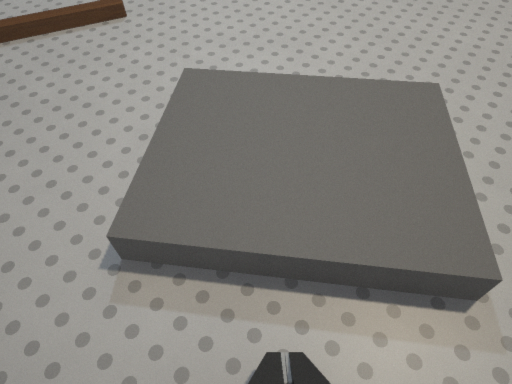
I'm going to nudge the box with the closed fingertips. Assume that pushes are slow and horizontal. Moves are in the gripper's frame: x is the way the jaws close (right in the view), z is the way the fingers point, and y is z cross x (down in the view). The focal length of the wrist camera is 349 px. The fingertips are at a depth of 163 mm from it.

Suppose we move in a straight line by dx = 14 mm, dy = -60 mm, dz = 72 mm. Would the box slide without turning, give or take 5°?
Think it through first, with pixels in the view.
The push goes from (284, 362) to (299, 201).
In the view, it goes mostly up.
The center of mass is at (300, 160).
The push's line passes through the center of mass.
Pushing up, through the center of mass, slides it with almost no turn.
Answer: Yes
